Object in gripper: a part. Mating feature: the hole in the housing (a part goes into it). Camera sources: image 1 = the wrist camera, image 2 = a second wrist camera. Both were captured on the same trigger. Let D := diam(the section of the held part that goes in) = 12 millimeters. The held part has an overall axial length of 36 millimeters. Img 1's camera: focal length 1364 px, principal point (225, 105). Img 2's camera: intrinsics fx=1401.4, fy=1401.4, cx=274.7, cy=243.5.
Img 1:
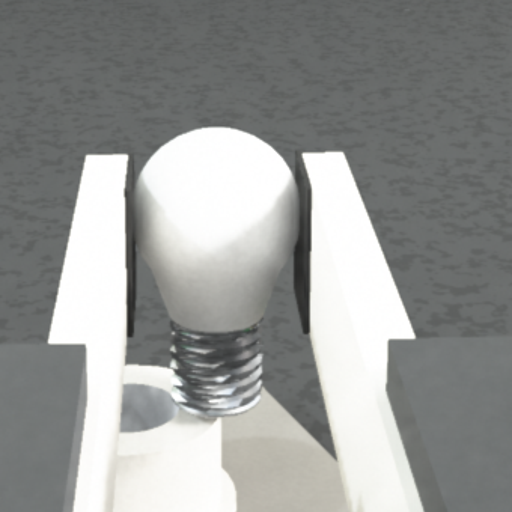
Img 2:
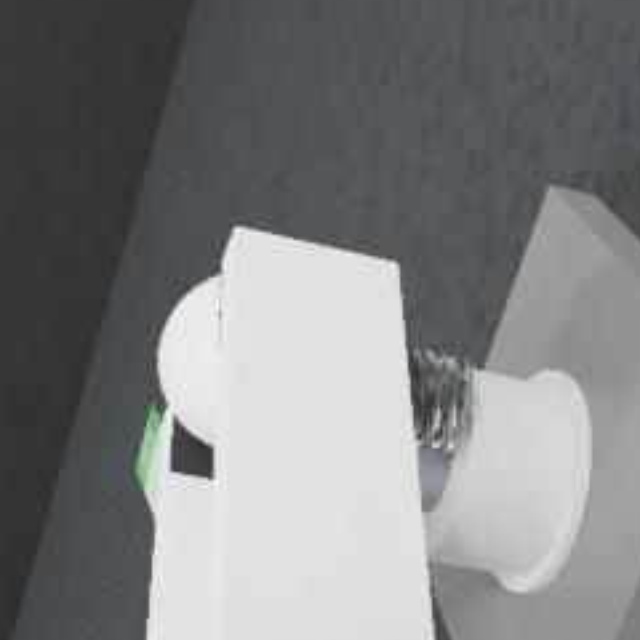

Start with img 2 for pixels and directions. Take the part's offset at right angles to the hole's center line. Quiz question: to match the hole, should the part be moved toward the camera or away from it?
Away from it
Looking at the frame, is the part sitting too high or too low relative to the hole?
Too high
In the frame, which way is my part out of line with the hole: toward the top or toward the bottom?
top
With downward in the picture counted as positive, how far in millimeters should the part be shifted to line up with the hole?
+7.1 mm
